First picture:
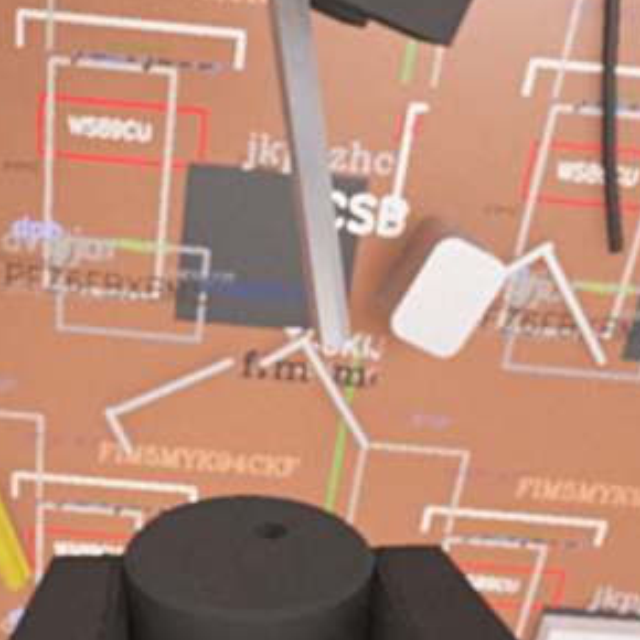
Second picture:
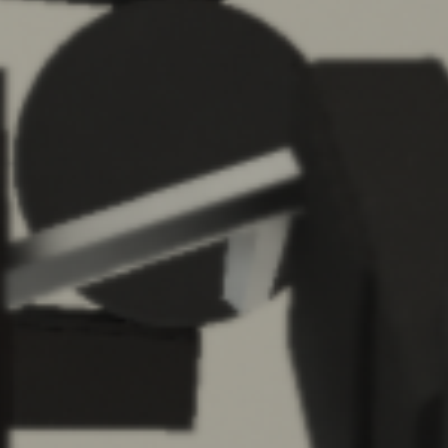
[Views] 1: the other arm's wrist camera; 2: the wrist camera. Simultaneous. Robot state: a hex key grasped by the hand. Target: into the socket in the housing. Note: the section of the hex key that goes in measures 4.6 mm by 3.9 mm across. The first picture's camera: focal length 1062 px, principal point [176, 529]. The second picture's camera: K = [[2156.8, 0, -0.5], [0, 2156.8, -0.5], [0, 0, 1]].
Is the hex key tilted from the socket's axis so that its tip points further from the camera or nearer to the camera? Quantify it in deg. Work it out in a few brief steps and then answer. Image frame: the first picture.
If it were straight, the hex key would be seen about 72° from end-on
It's seen about 67° from end-on
Its tail end leans 72 - 67 = 5° nearer to the camera, so its tip points further from the camera
Answer: Further, 5 degrees
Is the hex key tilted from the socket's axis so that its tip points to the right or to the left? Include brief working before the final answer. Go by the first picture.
Tip at [332, 341]
30 mm back along its center line: [300, 100]
If it were straight, that would be at [345, 92]
The difference has a component of 44.4 px to the left
At about 8.76 px/mm, that's 44.4 / 8.76 = 5.1 mm
Its tail end leans asin(5.1 / 30) = 10° that way, so its tip points to the right
Answer: Right
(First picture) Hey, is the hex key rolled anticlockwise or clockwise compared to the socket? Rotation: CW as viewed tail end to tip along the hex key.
Anticlockwise
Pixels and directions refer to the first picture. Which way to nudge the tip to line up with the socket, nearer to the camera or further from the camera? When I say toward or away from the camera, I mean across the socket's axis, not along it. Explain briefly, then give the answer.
Tip at [332, 341], socket at [270, 530]
Gap along the axis ≈ 27.0 mm
Pushed straight in, it lands at [323, 526]
Its miss has a component of 6.4 px further from the camera
Scale that way ≈ 3.35 px/mm
Offset = 6.4 / 3.35 = 1.9 mm
Answer: Nearer
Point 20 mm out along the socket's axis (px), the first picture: [273, 396]
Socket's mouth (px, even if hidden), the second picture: [220, 197]
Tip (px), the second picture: [246, 289]
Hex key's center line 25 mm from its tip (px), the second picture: [254, 249]
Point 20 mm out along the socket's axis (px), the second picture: [235, 201]
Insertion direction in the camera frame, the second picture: [0.03, 0.07, 1.00]
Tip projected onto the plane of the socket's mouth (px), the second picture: [225, 273]
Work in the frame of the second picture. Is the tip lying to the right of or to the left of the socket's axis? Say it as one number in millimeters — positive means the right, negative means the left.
0.5
